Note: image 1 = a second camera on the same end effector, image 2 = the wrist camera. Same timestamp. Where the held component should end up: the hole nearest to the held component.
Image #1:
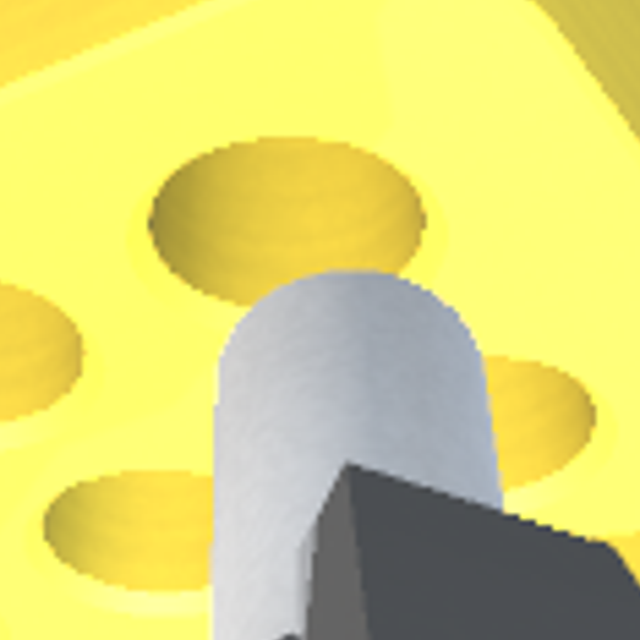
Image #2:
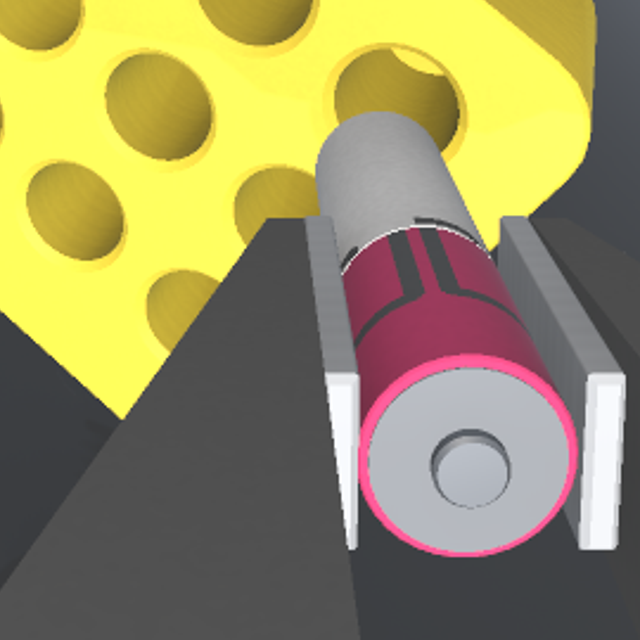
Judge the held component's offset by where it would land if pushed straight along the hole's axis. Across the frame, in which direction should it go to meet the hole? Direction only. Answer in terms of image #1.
left
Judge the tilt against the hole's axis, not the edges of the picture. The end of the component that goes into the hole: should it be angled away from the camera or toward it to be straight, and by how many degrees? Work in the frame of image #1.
Toward the camera, 20°
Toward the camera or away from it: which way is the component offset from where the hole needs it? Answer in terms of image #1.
Away
